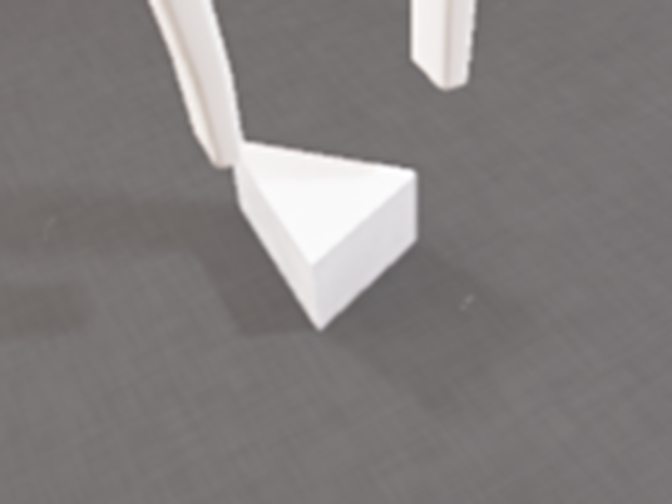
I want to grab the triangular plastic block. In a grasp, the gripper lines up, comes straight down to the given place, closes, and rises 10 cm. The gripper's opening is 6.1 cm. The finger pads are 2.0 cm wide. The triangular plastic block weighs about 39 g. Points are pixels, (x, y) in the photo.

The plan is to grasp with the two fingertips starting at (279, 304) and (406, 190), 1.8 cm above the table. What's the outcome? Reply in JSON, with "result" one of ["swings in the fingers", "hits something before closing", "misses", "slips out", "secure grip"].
{"result": "secure grip"}
